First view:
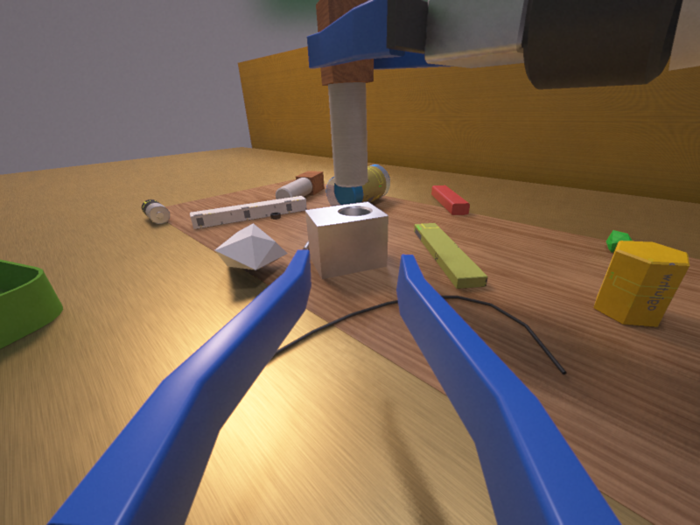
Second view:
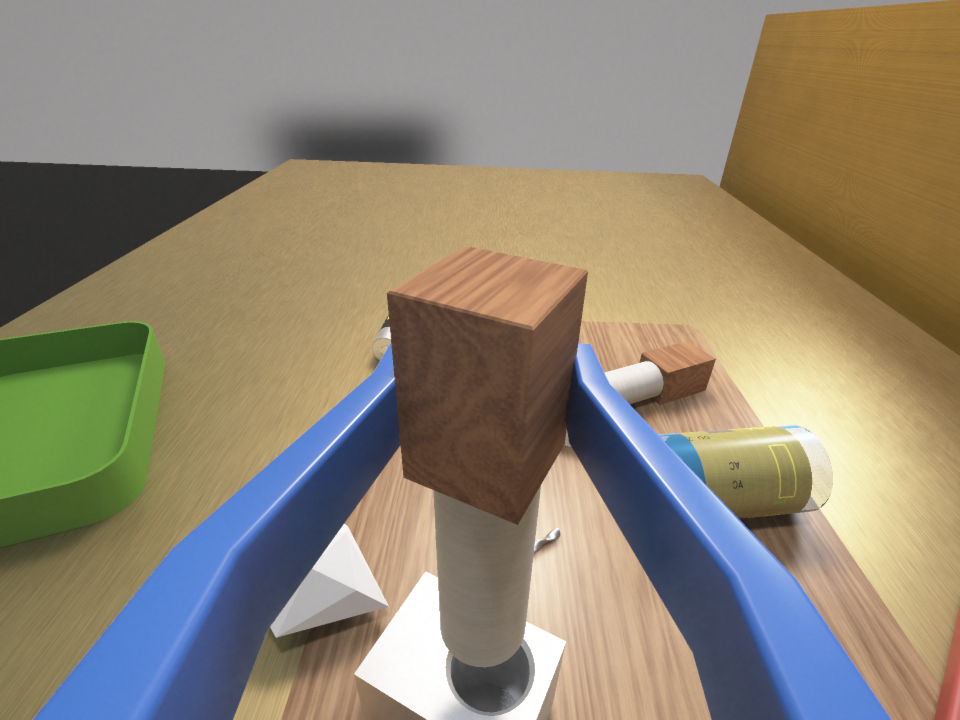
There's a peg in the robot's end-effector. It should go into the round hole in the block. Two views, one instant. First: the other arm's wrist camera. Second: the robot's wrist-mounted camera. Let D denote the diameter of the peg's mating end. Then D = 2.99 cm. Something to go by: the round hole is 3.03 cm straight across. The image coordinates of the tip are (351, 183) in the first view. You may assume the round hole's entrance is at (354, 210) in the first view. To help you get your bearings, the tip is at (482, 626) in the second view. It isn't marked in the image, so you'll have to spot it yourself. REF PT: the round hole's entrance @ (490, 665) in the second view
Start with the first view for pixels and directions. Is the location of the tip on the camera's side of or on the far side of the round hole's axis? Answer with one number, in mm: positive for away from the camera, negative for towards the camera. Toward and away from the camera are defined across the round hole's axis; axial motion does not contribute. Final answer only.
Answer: -2.4
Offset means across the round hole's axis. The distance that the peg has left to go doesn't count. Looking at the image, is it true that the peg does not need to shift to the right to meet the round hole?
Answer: No
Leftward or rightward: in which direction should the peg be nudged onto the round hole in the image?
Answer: Rightward
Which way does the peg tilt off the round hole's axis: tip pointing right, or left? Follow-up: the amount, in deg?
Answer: Right, 1°
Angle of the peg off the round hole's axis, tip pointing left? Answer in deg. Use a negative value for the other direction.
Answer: -1
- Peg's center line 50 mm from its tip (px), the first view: (348, 122)
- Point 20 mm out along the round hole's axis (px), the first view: (354, 189)
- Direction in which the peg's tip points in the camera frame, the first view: [0.04, 0.89, 0.46]
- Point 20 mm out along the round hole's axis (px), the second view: (492, 636)
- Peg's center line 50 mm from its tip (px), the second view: (485, 530)
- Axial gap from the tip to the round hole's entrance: 26.1 mm
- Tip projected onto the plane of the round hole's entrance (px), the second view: (480, 664)
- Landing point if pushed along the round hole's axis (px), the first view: (352, 211)
